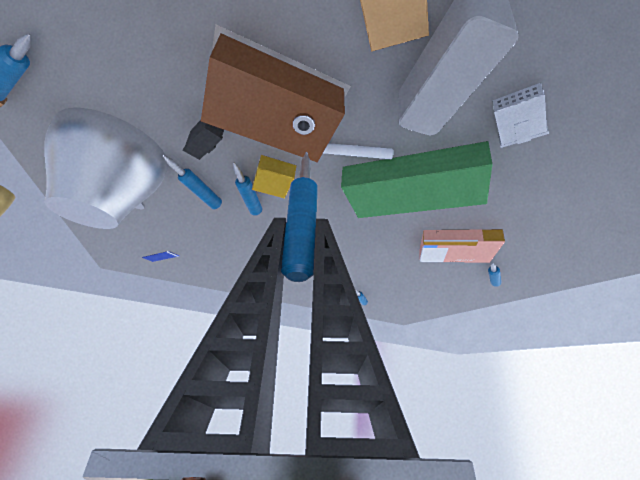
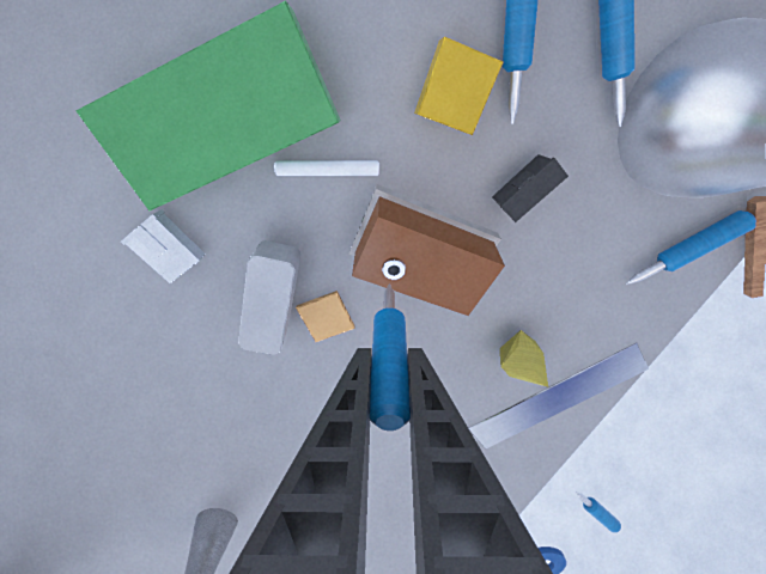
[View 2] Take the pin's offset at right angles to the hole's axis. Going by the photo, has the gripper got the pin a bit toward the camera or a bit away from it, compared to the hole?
A bit toward the camera, 3.3 mm.
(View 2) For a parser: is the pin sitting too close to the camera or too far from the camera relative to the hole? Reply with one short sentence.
It is too close to the camera.
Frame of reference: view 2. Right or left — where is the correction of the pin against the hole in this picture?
Right
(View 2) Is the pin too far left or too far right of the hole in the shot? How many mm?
Left, 2.1 mm
